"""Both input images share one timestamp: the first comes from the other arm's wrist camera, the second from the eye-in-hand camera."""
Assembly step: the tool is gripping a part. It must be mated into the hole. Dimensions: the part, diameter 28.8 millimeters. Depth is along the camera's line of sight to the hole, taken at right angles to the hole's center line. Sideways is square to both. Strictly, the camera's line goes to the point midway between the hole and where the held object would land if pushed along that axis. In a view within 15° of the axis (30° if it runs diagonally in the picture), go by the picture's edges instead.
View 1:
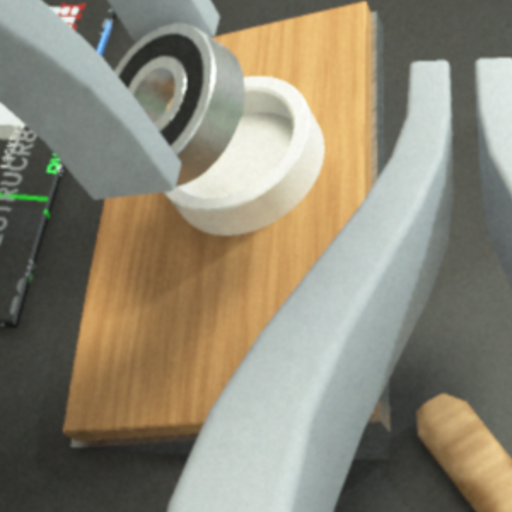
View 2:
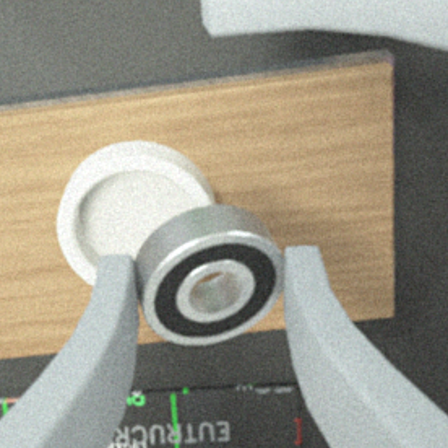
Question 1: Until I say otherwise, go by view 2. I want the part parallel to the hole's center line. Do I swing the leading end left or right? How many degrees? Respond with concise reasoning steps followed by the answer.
Leading end at (202, 263)
10 mm back along its center line: (218, 297)
If it were straight, that would be at (203, 289)
The difference has a component of 15.5 px right
At about 5.32 px/mm, that's 15.5 / 5.32 = 2.9 mm
Its back end leans asin(2.9 / 10) = 17° that way, so its leading end points left
Answer: Right, 17 degrees
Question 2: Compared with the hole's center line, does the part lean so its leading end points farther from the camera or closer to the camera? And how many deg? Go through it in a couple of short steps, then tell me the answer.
Leading end at (202, 263)
10 mm back along its center line: (218, 297)
If it were straight, that would be at (203, 289)
The difference has a component of 9.6 px farther from the camera
At about 4.6 px/mm, that's 9.6 / 4.6 = 2.1 mm
Its back end leans asin(2.1 / 10) = 12° that way, so its leading end points closer to the camera
Answer: Closer, 12 degrees
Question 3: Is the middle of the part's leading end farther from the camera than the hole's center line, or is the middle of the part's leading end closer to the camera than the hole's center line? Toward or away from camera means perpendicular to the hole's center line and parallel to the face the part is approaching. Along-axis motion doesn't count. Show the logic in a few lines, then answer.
View 2: leading end at (202, 263), hole at (137, 231)
View 1: leading end at (185, 113), hole at (229, 139)
Let g be the gap along the axis, d the offset away from view 2's camera, and s the offset to the right in view 2
s ≈ 14.3 mm
In view 2 it looks 4.4 mm out along the axis: 0.45 g + 0.89 d - 0.08 s = 4.4
In view 1 it looks 8.7 mm out along the axis: 0.73 g + 0.45 d - 0.51 s = 8.7
Solving: g = 26.2 mm, d = -7.0 mm
Answer: Closer
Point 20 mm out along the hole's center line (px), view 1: (190, 78)
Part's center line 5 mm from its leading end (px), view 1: (166, 103)
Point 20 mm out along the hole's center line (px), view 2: (131, 275)
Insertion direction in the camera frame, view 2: [0.00, -0.49, 0.87]
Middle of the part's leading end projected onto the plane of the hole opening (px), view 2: (201, 207)
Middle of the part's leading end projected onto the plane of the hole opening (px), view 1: (241, 193)
